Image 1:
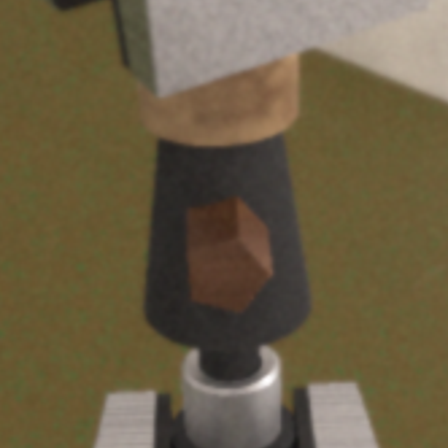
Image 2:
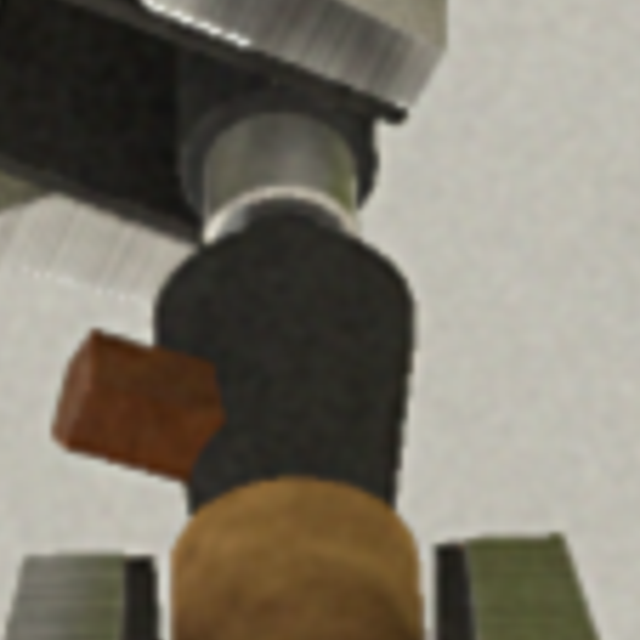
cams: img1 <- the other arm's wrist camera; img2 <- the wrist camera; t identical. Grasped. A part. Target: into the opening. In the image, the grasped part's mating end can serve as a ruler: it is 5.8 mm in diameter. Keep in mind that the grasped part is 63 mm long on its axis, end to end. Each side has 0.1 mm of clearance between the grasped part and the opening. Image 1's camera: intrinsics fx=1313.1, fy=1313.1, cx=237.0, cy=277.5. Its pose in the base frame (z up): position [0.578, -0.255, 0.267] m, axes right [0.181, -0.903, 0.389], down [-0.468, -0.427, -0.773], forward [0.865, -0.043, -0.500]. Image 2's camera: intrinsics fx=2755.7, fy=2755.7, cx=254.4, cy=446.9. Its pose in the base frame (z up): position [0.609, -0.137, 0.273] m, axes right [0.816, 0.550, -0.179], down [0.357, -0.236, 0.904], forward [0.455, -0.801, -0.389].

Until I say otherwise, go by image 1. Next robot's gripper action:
It's lined up and straight, so slide it straight in.
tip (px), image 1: (230, 361)
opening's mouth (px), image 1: (230, 362)
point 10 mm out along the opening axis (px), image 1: (226, 270)
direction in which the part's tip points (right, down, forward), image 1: [0.03, 0.85, 0.52]
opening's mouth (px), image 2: (282, 251)
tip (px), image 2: (281, 252)
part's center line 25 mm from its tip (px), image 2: (294, 562)
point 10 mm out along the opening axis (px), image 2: (287, 366)
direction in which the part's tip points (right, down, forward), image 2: [-0.02, -0.70, 0.71]
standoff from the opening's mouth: 0.2 mm
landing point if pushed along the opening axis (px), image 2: (281, 250)
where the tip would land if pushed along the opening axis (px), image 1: (230, 362)
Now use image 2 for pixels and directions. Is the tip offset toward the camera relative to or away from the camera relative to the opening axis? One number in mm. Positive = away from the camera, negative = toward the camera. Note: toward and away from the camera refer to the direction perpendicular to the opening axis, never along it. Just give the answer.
-0.1
